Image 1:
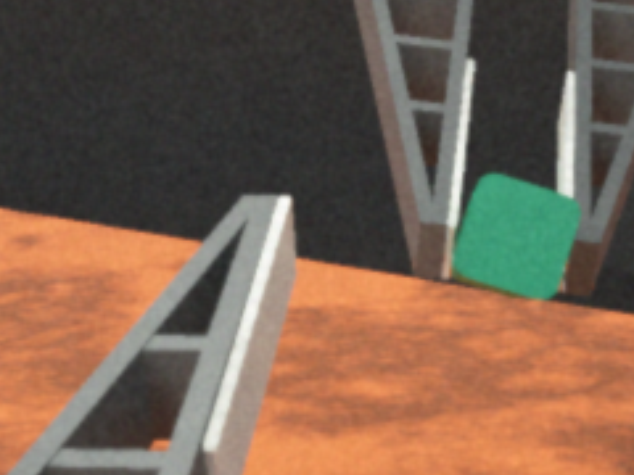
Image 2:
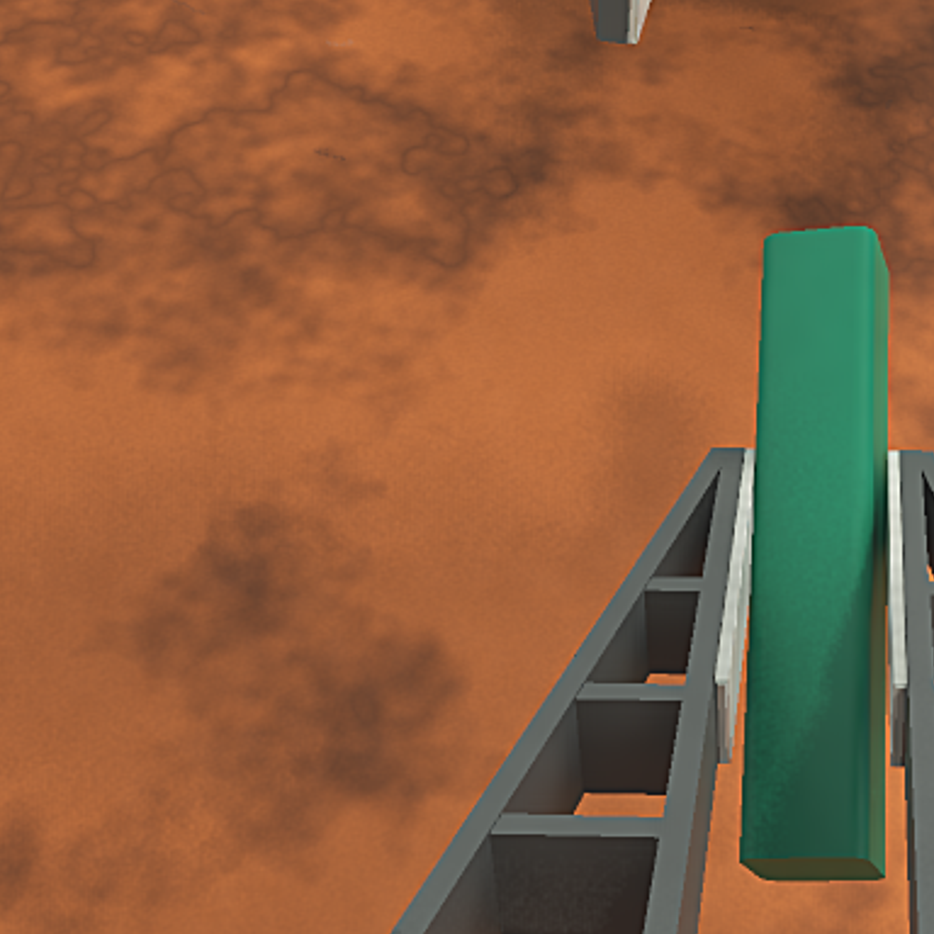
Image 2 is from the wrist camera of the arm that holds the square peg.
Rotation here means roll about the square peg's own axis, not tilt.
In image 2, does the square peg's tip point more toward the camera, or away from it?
Away
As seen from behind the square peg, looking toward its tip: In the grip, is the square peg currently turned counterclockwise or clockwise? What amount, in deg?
Counterclockwise, 11 deg
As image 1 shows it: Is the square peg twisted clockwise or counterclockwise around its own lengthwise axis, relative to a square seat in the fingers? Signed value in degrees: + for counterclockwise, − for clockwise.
-11
